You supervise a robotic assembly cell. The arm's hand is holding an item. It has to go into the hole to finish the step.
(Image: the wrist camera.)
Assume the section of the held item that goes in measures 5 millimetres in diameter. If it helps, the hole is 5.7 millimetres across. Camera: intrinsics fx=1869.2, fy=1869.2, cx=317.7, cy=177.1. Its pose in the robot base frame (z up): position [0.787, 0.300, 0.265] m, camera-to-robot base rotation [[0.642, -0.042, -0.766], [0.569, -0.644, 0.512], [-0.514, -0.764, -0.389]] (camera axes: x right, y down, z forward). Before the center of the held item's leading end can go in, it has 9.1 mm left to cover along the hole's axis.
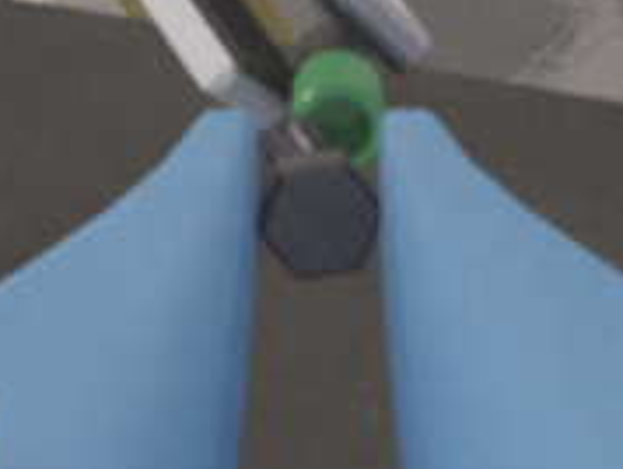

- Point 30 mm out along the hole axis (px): x=343, y=212
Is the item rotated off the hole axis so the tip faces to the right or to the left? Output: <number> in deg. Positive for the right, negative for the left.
-4.6
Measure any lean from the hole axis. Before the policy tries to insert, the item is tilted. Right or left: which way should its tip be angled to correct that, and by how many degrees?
Right, 4.6 degrees
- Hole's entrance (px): x=339, y=129
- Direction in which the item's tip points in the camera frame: [-0.08, -0.22, 0.97]
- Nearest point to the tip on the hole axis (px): x=340, y=150
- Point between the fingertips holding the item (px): x=318, y=184
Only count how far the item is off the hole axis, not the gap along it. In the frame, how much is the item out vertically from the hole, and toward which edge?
0.7 mm, toward the top edge
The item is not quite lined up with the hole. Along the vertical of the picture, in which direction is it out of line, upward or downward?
Upward
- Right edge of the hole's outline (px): x=372, y=129
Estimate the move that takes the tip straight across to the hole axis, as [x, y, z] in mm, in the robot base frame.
[2.3, 1.8, -2.5]
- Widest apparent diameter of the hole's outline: 66 px
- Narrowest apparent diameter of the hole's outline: 64 px
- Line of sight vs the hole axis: 11.2°
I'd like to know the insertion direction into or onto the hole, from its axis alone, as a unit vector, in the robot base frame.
[-0.74, 0.64, -0.21]
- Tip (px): x=294, y=142
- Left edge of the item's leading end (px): x=264, y=142
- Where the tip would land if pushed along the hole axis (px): x=295, y=121
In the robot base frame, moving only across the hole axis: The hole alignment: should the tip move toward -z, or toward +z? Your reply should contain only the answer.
-z
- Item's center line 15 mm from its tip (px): x=307, y=182
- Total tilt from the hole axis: 4.6°
